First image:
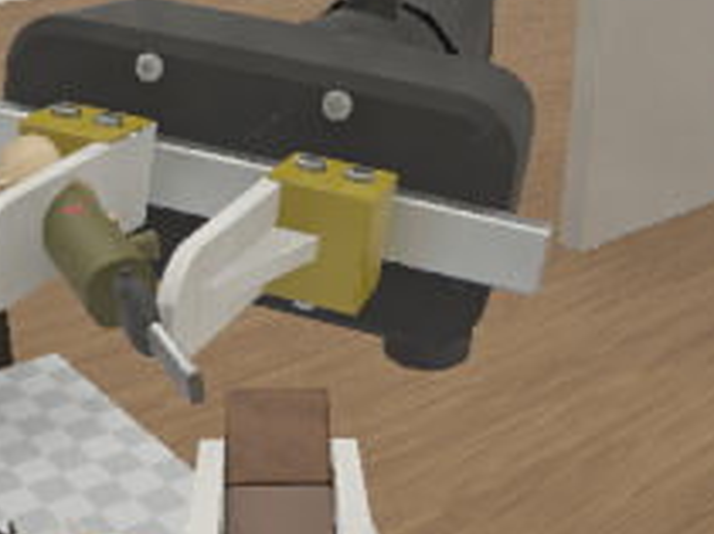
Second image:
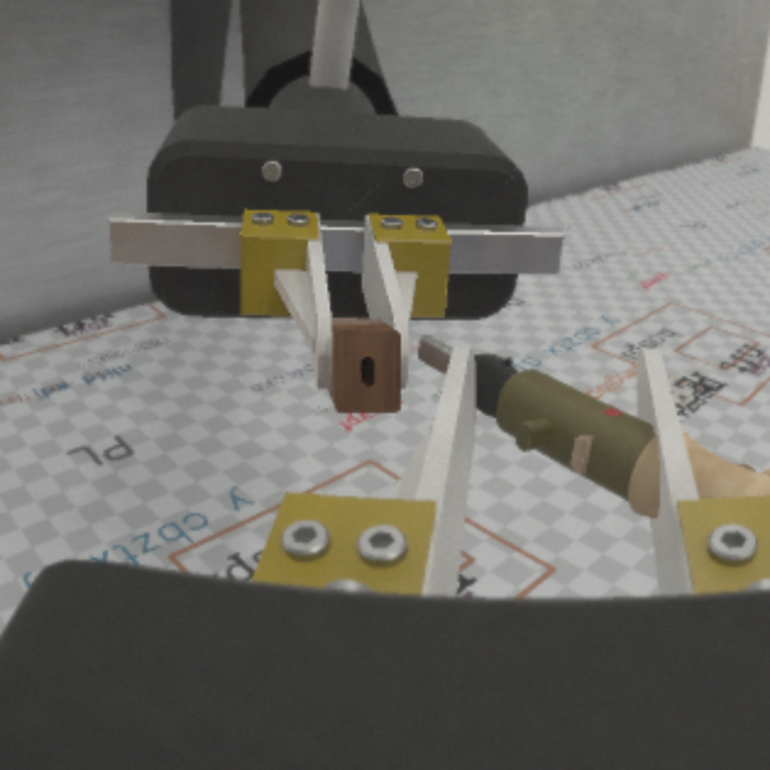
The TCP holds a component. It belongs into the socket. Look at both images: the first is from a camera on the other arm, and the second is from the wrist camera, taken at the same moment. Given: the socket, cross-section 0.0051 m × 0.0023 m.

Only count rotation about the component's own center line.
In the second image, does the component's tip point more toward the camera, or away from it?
Away
